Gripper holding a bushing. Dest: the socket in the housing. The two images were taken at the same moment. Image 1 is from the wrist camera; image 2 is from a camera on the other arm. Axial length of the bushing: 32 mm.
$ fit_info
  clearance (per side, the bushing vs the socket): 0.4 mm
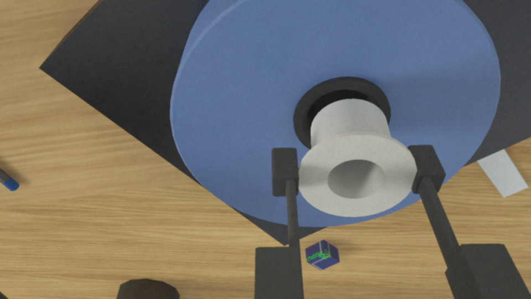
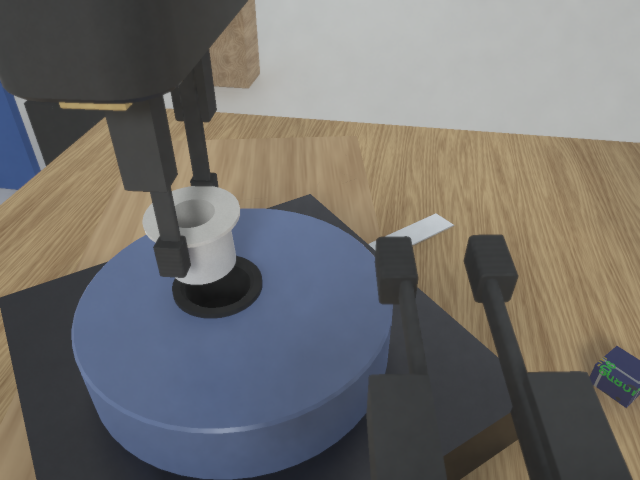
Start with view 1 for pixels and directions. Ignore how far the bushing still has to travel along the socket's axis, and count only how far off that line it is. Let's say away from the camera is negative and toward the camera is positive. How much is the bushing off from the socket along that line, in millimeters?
+6 mm

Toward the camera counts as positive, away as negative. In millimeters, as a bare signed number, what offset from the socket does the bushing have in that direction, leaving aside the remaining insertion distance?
6

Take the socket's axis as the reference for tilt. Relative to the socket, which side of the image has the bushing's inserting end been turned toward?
Right

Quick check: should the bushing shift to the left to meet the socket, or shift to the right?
It should shift to the left.

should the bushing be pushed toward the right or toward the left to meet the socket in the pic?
toward the left

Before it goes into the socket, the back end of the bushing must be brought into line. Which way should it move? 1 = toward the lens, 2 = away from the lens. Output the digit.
2

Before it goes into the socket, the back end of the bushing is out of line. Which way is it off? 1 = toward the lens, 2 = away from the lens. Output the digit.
1
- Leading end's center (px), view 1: (348, 130)
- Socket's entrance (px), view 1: (341, 121)
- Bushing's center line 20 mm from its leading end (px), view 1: (352, 160)
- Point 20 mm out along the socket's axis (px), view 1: (348, 148)
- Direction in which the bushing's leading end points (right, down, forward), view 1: [0.07, -0.66, 0.75]
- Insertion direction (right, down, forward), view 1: [0.00, -0.68, 0.73]
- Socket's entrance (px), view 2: (217, 282)
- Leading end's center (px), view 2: (203, 261)
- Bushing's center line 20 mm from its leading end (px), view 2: (196, 231)
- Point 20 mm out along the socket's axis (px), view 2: (212, 252)
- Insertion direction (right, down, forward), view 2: [0.00, 0.80, 0.60]
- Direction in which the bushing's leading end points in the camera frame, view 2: [0.04, 0.76, 0.65]
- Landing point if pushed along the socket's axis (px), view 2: (206, 281)
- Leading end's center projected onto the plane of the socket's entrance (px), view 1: (343, 111)

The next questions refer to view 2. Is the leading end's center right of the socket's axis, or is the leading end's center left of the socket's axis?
Left
